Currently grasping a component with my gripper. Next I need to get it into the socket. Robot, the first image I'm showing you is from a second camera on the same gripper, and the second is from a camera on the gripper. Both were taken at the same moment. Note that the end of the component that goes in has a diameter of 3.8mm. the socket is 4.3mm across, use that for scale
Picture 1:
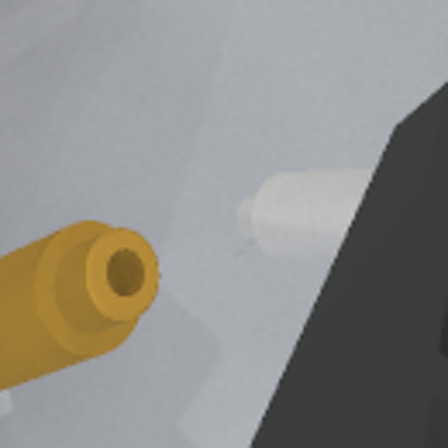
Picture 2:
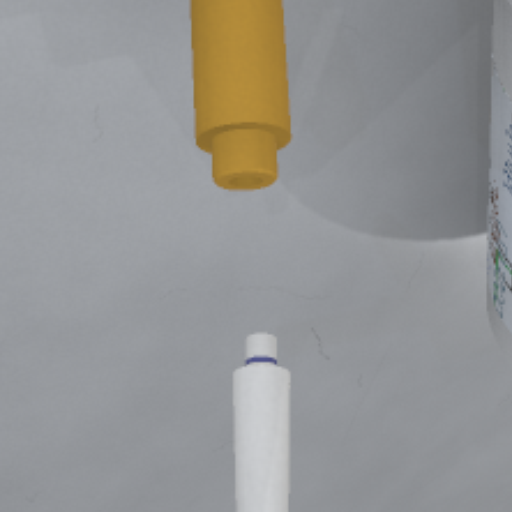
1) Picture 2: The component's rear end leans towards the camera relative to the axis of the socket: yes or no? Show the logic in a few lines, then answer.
If it were straight, the component would be seen about 82° from end-on
It's seen about 70° from end-on
Its rear end leans 82 - 70 = 12° towards the camera, so its tip points away from the camera
Answer: Yes
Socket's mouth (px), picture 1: (125, 272)
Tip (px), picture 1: (254, 217)
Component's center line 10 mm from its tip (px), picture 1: (325, 212)
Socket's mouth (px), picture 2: (245, 181)
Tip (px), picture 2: (261, 338)
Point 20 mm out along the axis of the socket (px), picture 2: (253, 337)
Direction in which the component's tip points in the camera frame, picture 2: [0.00, -0.91, 0.42]
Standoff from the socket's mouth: 20.3 mm
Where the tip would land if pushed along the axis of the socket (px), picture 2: (252, 179)
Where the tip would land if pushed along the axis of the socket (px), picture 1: (115, 274)
